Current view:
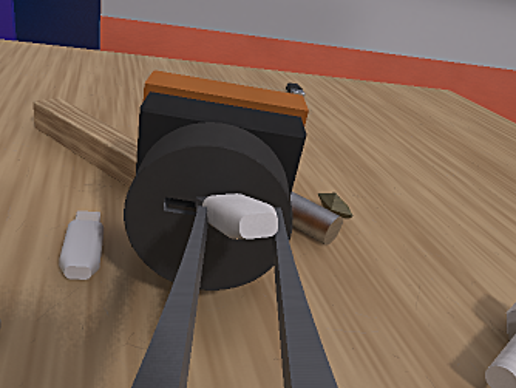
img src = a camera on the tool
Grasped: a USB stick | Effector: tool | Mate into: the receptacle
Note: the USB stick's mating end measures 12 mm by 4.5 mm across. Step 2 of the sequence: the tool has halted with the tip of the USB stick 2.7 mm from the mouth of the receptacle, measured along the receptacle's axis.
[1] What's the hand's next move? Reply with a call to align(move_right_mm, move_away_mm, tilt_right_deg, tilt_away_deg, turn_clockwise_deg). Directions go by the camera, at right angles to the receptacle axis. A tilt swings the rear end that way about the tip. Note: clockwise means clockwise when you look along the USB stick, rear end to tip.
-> align(-9.5, 5.0, -15, 23, 9)
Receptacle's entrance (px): (183, 206)
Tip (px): (213, 202)
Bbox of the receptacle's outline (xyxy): [163, 196, 203, 216]
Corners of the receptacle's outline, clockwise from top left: (164, 196), (203, 203), (201, 216), (163, 210)
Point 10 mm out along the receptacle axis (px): (179, 222)
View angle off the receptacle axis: 30°
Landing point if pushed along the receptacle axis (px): (214, 198)
